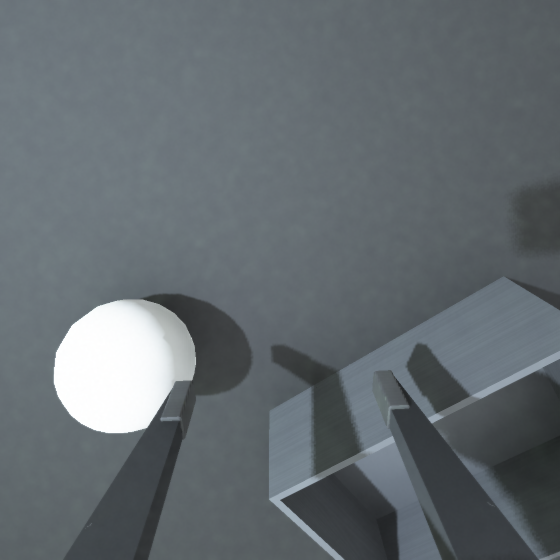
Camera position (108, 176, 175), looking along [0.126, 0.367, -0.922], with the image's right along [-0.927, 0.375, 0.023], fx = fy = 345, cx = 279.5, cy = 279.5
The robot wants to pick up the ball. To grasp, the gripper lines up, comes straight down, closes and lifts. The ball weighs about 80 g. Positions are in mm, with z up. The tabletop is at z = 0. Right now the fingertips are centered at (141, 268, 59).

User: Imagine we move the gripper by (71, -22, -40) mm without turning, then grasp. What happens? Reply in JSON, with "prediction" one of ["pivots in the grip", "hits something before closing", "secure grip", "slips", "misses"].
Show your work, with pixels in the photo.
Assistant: Open fingertips: (70, 350) and (212, 343)
Their height above the table: 19 mm
Way in: clear.
The fingers overlap it by 44 mm from their tips.
Width at the pads: 63 mm
Once gripped, the pads press on it head-on.
Weight: about 80 g
Center of mass: (130, 363), 1 mm horizontally from the middle of where it's gripped
The pads can hold that.
Answer: {"prediction": "secure grip"}

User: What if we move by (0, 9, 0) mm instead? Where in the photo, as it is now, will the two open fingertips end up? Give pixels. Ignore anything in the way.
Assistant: (203, 405) and (377, 396)

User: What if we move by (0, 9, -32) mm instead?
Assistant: (215, 360) and (360, 352)

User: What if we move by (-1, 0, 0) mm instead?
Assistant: (196, 389) and (373, 380)

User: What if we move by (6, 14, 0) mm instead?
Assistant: (197, 417) and (367, 408)
